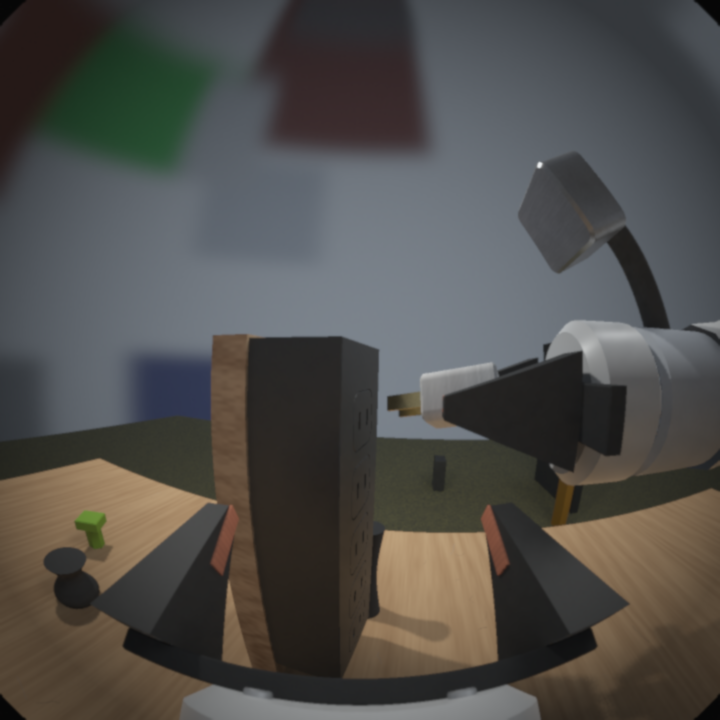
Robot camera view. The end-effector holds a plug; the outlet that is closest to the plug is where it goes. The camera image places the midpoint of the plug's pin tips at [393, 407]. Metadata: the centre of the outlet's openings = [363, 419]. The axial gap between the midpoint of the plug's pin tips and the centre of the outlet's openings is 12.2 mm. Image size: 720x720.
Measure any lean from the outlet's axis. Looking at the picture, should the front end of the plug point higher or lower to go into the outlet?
higher

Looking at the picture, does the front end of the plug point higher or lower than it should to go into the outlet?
lower

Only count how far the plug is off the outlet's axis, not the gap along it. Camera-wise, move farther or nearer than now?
Nearer

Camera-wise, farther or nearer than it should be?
Farther

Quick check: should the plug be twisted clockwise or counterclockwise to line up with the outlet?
counterclockwise

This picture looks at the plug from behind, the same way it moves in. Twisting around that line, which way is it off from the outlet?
Clockwise.

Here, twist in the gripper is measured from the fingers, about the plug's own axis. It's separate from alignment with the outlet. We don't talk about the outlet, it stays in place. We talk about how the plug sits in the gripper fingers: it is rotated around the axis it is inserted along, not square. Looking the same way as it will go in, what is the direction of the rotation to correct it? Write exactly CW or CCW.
CCW

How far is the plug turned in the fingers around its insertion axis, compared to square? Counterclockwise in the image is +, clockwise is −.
-21°

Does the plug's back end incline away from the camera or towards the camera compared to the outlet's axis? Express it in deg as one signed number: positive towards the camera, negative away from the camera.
14

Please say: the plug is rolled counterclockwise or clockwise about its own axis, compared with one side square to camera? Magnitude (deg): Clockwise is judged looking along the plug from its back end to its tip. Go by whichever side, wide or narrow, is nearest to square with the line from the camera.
clockwise, 16°

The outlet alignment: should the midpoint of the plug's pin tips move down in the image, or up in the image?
down

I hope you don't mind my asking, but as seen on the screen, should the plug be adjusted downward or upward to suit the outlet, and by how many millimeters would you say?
Downward, 5.9 mm
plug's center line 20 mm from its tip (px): [437, 401]
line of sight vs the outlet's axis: 76°
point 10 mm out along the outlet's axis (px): [386, 420]
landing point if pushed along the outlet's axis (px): [365, 405]
